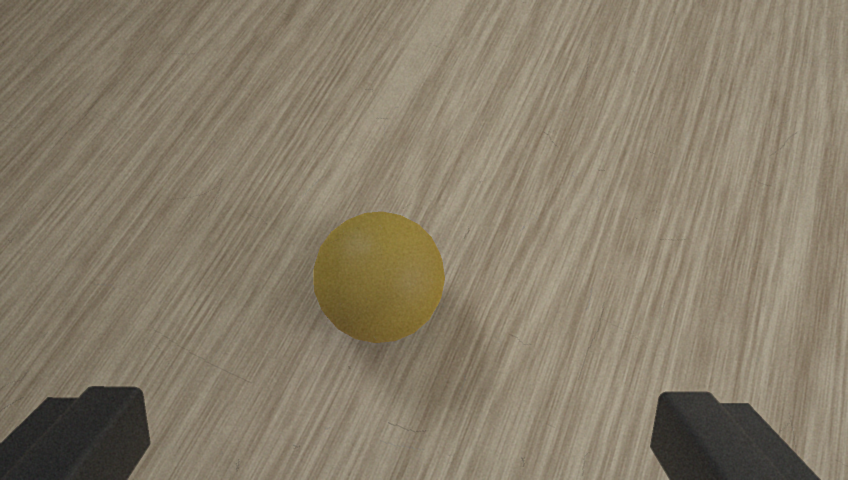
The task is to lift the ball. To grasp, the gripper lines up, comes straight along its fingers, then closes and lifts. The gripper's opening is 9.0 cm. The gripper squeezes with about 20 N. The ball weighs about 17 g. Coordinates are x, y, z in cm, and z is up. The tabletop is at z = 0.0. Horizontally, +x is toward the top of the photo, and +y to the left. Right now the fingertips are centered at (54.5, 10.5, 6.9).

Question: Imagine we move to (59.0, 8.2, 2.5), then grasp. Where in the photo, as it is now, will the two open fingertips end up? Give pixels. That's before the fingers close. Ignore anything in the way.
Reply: (328, 277) and (646, 282)

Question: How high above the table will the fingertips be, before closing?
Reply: 2.5 cm

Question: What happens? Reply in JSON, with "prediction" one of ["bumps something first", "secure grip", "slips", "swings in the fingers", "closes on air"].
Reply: {"prediction": "bumps something first"}
